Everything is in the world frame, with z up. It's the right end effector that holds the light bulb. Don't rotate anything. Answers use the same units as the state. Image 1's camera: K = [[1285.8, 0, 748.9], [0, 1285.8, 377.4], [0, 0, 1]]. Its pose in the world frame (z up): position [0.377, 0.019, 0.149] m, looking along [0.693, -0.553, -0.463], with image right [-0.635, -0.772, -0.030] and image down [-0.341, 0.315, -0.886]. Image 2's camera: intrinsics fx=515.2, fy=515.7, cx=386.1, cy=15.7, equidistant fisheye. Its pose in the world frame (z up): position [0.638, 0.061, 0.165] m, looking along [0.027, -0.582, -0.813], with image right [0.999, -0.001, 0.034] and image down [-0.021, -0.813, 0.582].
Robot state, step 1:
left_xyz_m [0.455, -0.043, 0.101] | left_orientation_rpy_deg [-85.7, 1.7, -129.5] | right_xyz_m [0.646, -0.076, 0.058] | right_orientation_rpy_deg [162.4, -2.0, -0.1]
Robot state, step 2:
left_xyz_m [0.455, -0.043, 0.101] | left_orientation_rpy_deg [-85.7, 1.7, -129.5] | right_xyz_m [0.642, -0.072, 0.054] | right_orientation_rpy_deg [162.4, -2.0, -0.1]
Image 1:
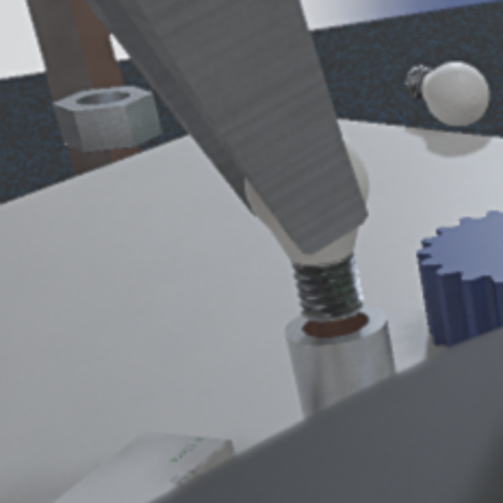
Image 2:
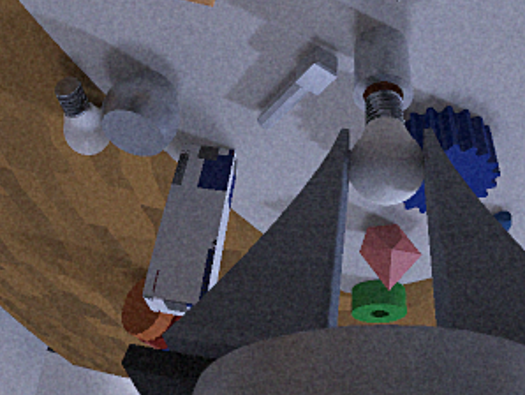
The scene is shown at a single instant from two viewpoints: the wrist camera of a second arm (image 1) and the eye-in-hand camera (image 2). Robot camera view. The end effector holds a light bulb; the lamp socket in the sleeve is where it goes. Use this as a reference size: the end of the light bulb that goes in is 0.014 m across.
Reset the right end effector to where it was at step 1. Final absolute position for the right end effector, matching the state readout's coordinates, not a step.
[0.646, -0.076, 0.058]

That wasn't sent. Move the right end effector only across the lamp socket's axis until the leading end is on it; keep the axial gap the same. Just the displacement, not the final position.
[0.000, 0.000, 0.000]

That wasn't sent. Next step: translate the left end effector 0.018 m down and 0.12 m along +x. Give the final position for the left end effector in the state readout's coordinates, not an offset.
[0.575, -0.043, 0.083]

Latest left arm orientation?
[-85.7, 1.7, -129.5]
